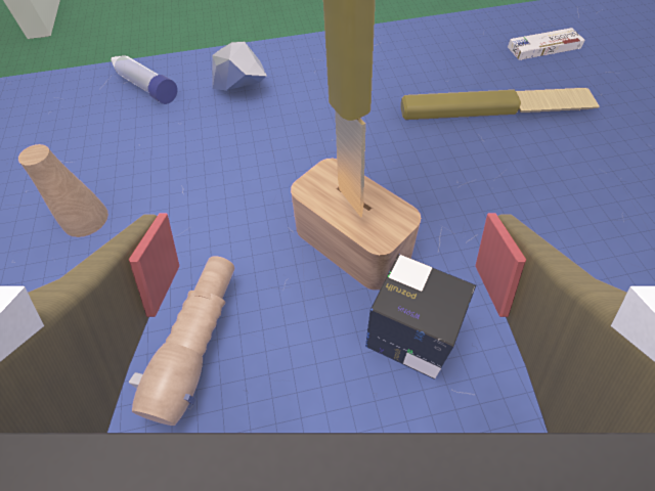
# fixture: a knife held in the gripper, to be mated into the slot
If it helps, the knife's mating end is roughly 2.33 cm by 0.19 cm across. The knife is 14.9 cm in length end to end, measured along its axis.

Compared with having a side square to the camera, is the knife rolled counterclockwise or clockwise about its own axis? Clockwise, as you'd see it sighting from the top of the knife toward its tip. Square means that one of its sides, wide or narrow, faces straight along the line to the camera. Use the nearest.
Counterclockwise

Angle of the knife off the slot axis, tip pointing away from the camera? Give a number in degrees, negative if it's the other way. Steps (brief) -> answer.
If it were straight, the knife would be seen about 40° from end-on
It's seen about 41° from end-on
Its top leans 41 - 40 = 1° away from the camera, so its tip points towards the camera
=> -1

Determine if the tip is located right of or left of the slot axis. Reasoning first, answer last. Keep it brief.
Tip at (350,202), slot at (354,198)
Gap along the axis ≈ 9.4 mm
Pushed straight in, it lands at (350,213)
Its miss has a component of 3.4 px left
Scale that way ≈ 1.79 px/mm
Offset = 3.4 / 1.79 = 1.9 mm
=> Left

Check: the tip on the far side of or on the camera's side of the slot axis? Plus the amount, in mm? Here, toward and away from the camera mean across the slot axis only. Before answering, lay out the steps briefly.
Tip at (350,202), slot at (354,198)
Gap along the axis ≈ 9.4 mm
Pushed straight in, it lands at (350,213)
Its miss has a component of 15.8 px towards the camera
Scale that way ≈ 1.39 px/mm
Offset = 15.8 / 1.39 = 11.4 mm
=> Camera's side, 11.4 mm

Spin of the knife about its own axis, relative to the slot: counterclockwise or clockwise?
Clockwise

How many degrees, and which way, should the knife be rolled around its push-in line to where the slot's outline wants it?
19° counterclockwise.

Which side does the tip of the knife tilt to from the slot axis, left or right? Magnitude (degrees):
Right, 1°

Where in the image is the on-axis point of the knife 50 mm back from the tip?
(349,127)

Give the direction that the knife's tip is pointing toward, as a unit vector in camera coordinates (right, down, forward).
[0.05, 0.58, 0.81]

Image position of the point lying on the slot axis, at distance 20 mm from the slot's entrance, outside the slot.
(354,173)

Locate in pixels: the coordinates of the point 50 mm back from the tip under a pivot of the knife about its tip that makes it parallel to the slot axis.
(352,129)
